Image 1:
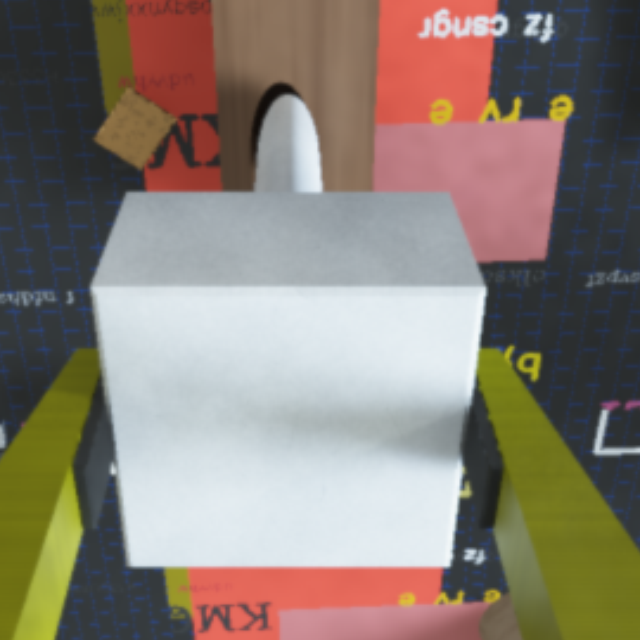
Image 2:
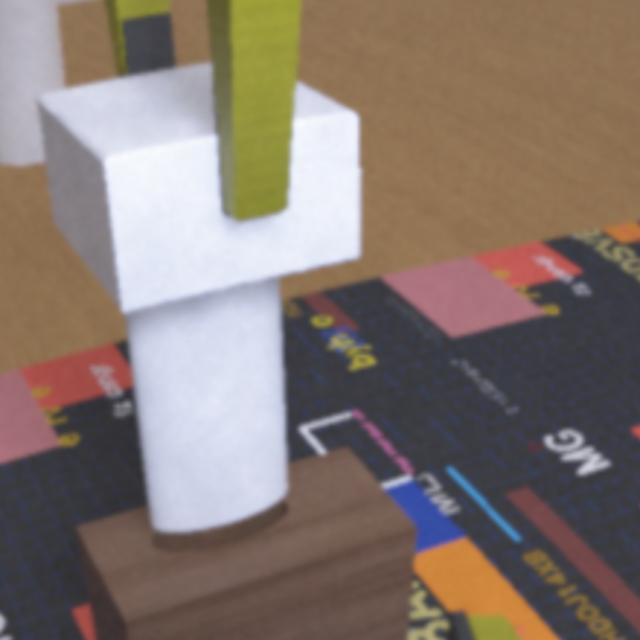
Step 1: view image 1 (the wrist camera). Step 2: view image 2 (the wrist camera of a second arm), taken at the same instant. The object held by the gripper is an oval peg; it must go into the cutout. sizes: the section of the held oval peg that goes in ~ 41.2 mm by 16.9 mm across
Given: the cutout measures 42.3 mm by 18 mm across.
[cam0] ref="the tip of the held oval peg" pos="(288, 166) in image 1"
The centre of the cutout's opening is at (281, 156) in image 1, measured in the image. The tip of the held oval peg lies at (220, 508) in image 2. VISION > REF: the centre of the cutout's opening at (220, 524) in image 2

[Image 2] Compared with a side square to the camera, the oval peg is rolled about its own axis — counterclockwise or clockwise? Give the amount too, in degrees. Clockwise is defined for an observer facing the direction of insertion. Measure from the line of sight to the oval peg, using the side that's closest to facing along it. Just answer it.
counterclockwise, 19.4 degrees

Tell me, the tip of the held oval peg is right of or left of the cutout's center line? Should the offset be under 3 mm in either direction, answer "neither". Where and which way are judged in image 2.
neither

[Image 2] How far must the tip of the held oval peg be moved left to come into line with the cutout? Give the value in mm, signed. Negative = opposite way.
0.2

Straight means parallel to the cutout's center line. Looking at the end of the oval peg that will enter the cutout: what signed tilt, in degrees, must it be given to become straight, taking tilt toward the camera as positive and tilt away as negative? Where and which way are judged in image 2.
-1.6°

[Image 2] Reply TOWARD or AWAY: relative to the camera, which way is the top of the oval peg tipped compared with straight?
AWAY

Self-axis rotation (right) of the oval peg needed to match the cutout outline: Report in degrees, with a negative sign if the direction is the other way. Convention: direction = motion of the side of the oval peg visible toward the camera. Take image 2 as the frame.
0.6

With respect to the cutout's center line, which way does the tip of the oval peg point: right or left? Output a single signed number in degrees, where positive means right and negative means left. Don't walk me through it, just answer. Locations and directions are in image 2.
0.8

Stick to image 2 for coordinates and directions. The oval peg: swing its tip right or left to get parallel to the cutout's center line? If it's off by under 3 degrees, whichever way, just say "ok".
ok
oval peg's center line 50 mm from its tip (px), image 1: (288, 249)
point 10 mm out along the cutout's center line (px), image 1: (282, 169)
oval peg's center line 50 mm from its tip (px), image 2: (208, 355)
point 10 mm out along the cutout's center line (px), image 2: (219, 497)
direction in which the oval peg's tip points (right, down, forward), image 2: [0.07, 0.76, 0.65]
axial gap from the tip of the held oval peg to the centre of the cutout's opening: 7.0 mm
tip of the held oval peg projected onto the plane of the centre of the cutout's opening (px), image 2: (221, 527)
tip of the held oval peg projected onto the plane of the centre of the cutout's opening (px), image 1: (287, 157)

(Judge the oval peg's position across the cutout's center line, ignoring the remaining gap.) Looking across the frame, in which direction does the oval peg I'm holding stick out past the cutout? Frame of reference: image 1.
To the right.

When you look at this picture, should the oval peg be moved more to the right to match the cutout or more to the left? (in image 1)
left
